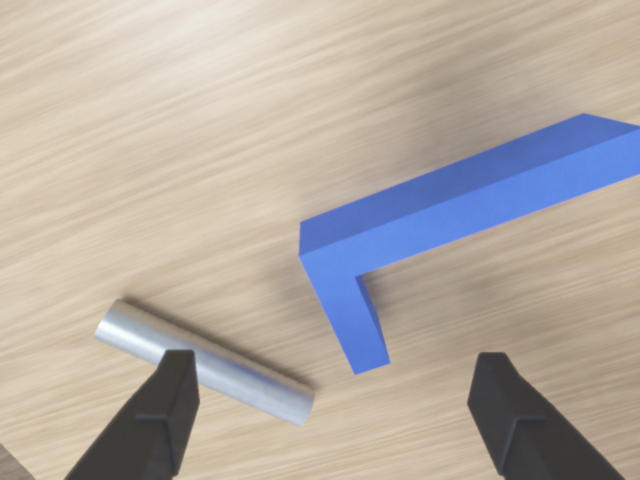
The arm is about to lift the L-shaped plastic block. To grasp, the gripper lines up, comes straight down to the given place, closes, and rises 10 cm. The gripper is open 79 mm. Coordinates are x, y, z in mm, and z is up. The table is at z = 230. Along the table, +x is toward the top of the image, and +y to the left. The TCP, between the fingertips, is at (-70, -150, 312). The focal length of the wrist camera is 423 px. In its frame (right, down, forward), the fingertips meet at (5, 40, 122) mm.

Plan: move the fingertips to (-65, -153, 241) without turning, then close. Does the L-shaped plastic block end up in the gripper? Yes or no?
Yes

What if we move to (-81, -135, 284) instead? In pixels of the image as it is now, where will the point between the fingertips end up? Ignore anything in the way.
(288, 349)

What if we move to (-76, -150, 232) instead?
(325, 266)

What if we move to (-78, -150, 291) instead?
(332, 353)

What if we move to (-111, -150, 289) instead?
(330, 419)
